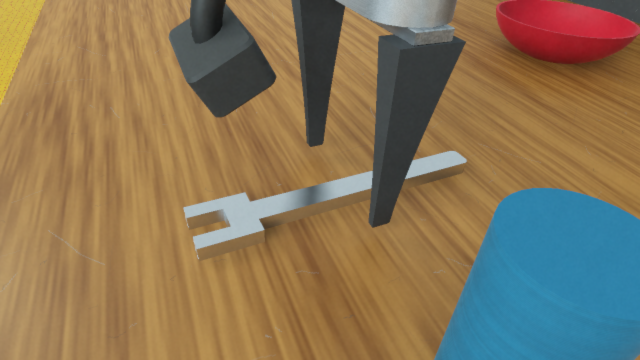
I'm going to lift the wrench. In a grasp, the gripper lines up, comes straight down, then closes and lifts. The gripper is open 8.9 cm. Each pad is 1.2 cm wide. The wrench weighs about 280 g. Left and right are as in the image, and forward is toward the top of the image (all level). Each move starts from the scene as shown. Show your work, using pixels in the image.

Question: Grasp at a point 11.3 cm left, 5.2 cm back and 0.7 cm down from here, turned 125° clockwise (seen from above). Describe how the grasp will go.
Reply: Open fingertips: [80, 223] and [225, 248]
Their height above the table: 0.1 cm
Way in: a finger hits the wrench at [233, 232].
Answer: A finger hits the wrench on the way in.

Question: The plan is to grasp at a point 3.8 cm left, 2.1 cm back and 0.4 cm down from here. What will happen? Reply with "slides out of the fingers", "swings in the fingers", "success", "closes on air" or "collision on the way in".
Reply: Open fingertips: [262, 164] and [313, 250]
Their height above the table: 0.4 cm
Way in: clear.
The fingers overlap it by 0.6 cm from their tips.
Width at the pads: 1.6 cm
Once gripped, the pads press on it head-on.
Weight: about 280 g
Center of mass: [330, 195], 3.0 cm horizontally from the middle of where it's gripped
The pads can hold that.
Answer: success

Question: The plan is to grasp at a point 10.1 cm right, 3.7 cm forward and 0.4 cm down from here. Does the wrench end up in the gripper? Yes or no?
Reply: Open fingertips: [436, 131] and [517, 193]
Their height above the table: 0.4 cm
Way in: clear.
Between the pads: nothing. They close 0.6 cm to the side of it.
Answer: No

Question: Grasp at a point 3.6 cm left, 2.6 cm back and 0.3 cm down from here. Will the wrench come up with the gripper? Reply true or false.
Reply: Open fingertips: [264, 167] and [317, 255]
Their height above the table: 0.5 cm
Way in: clear.
The fingers overlap it by 0.4 cm from their tips.
Width at the pads: 1.6 cm
Once gripped, the pads press on it head-on.
Weight: about 280 g
Center of mass: [330, 195], 3.0 cm horizontally from the middle of where it's gripped
The pads can hold that.
Answer: true
